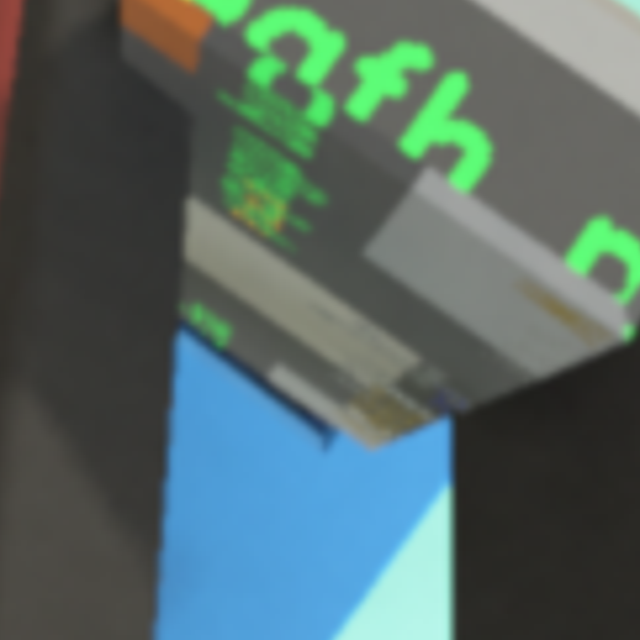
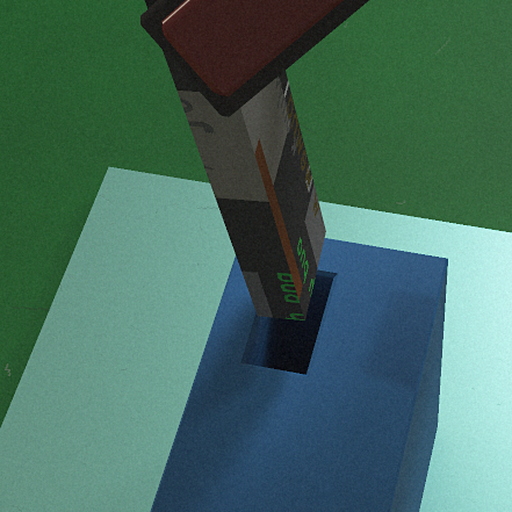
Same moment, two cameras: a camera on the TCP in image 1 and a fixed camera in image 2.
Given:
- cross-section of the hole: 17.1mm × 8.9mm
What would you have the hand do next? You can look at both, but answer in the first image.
Swing the gripped part's tail end 7 degrees toward the bottom of the picture, pivoting on its tip. Shift the gripped part 2 mm to the left and 2 mm toward the top of the picture. Then slide it straight in.
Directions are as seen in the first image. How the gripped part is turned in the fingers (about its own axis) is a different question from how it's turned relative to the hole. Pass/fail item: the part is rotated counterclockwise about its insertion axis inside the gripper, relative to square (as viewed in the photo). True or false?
False
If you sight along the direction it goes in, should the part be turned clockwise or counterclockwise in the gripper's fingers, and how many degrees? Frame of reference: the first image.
Counterclockwise, 10 degrees
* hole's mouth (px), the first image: [243, 270]
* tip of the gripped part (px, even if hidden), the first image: [286, 308]
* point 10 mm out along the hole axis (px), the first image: [249, 275]
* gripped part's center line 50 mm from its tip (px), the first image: [362, 188]
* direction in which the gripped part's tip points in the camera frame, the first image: [-0.10, 0.27, 0.96]
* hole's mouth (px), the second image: [290, 317]
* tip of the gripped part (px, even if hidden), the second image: [293, 275]
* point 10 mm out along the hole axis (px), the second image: [286, 278]
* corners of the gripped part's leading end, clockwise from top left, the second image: [283, 233], [322, 236], [302, 318], [263, 315]
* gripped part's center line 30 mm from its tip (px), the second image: [253, 143]
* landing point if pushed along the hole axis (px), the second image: [295, 303]
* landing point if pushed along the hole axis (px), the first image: [280, 303]
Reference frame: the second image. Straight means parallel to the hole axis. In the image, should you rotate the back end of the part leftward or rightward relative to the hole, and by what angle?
Rightward, 6°
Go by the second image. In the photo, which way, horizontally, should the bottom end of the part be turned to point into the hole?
Left
